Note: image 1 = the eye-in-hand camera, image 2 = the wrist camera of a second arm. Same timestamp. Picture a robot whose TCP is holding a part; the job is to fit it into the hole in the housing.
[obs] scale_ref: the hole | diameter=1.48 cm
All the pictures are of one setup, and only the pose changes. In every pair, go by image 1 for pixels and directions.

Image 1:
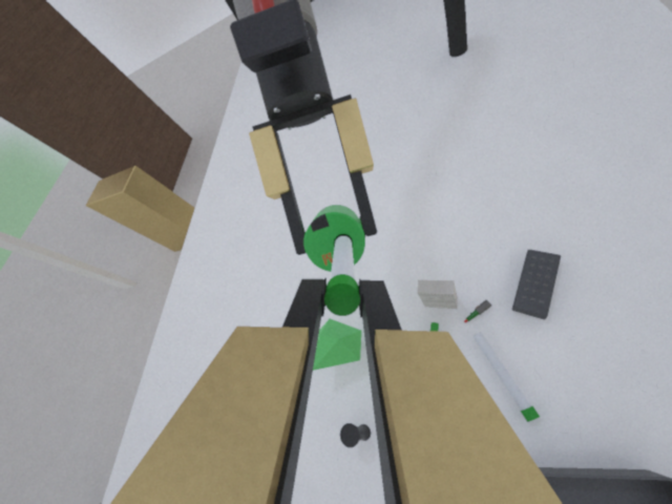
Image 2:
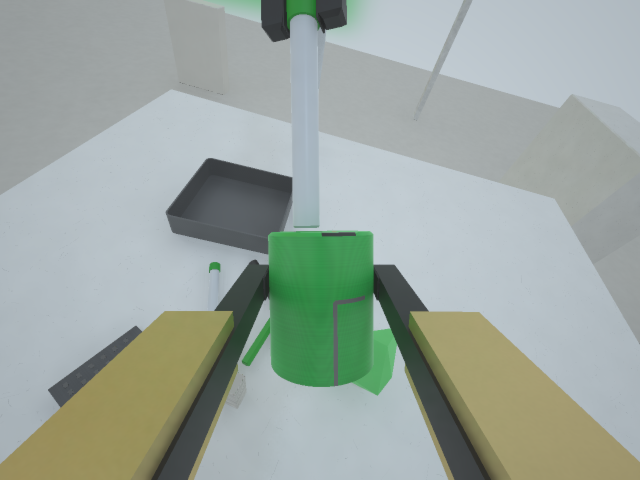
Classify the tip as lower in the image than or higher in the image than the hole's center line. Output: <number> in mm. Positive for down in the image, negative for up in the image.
0.0

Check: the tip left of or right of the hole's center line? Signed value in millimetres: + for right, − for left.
0.0

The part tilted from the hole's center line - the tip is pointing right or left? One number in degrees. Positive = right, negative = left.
0
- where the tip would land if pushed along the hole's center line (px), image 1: (343, 243)

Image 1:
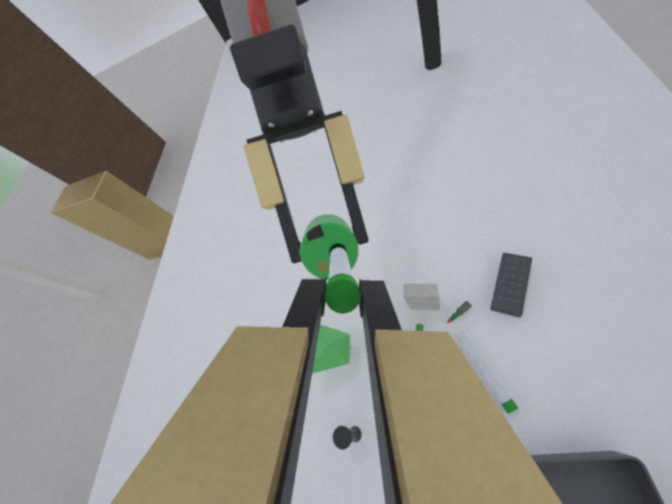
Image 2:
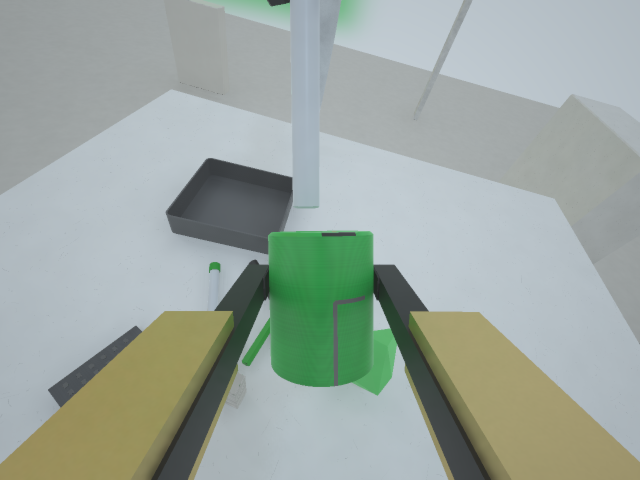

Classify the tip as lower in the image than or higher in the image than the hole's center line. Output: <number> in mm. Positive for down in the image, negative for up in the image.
0.2

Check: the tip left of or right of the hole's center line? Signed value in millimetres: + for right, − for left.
0.0

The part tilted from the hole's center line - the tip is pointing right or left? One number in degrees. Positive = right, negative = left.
2
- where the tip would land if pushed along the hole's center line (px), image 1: (337, 252)
